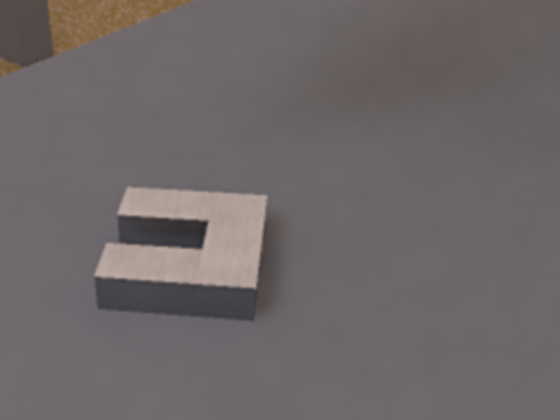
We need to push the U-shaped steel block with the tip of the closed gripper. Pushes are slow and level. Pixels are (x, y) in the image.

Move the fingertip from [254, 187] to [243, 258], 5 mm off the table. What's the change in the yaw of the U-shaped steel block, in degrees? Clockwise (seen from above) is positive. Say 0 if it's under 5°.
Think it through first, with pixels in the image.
In the image, it goes mostly down.
The center of mass is at [193, 250]. Projected to the push's height, it's at [193, 257].
The push's line passes right of the center of mass.
Pushing down, right of the center of mass, turns it clockwise.
Answer: 27
